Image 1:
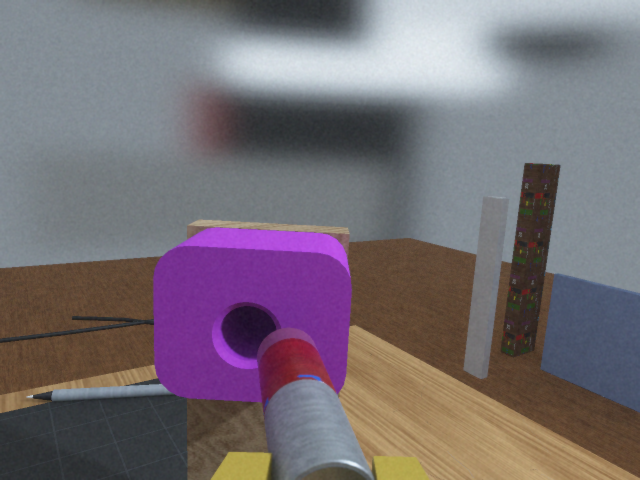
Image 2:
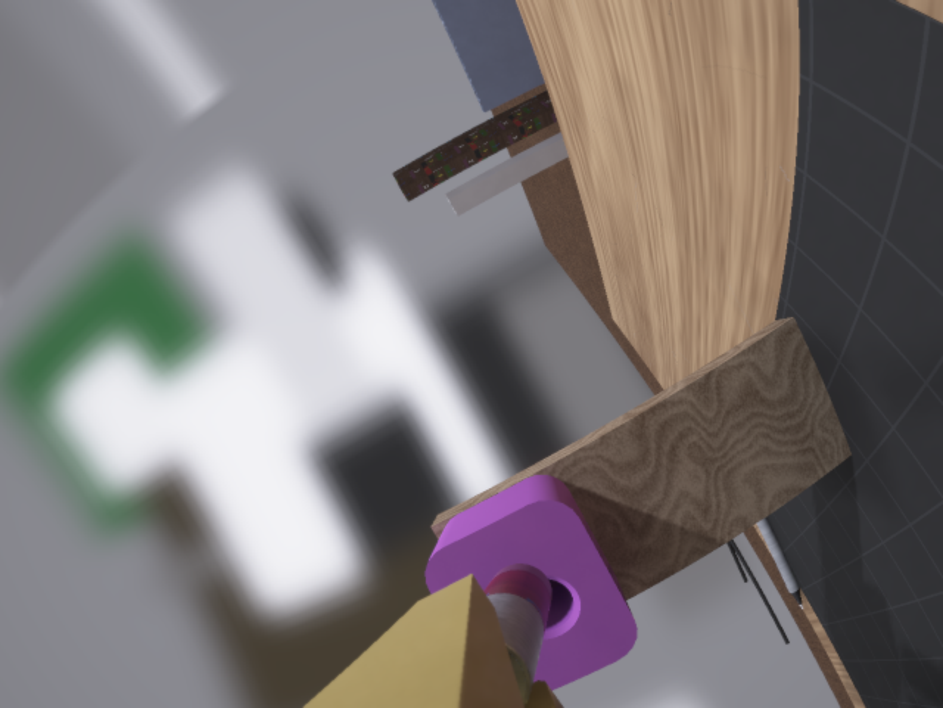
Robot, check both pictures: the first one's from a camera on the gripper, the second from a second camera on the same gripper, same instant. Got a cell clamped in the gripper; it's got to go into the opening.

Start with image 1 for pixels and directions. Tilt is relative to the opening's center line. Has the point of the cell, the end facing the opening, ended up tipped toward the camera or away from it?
Away from it
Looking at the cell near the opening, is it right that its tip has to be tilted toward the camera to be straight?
Yes
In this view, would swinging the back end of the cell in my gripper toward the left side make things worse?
No
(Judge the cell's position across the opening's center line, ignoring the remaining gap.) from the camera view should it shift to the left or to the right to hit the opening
to the left
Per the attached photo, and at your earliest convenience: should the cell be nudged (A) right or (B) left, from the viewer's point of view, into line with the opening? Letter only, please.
B
